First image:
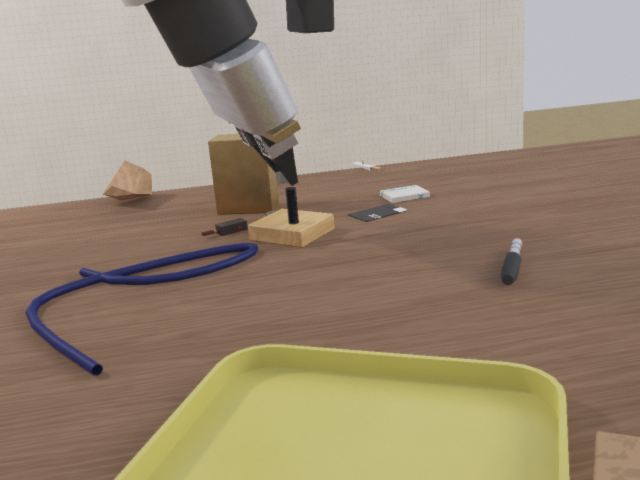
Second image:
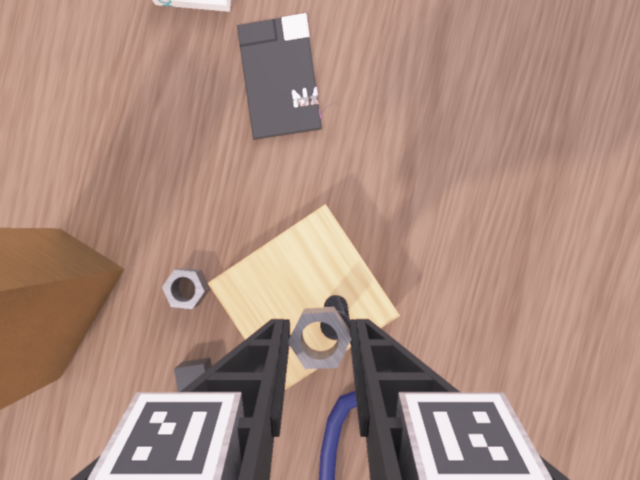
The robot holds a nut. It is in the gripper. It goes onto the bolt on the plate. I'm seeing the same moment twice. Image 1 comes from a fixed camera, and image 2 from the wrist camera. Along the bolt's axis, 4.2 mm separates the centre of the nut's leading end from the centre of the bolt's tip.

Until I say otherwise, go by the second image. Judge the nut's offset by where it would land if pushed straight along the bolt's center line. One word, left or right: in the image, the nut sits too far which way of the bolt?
left
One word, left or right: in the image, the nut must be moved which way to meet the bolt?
right
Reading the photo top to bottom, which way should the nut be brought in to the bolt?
Toward the top
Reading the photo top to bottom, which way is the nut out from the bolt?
Toward the bottom
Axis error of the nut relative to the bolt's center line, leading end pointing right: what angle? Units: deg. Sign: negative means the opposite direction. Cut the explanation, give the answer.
0.0
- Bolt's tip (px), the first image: (290, 188)
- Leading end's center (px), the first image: (286, 181)
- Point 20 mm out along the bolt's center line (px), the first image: (287, 160)
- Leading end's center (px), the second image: (320, 333)
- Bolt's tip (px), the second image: (335, 325)
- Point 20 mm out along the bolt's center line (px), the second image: (334, 349)
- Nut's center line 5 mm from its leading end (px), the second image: (319, 338)
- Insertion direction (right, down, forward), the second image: [0.05, -0.02, 1.00]
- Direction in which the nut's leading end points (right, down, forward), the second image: [0.05, -0.02, 1.00]
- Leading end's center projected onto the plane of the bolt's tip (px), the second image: (321, 328)
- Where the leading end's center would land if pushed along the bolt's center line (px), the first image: (287, 187)
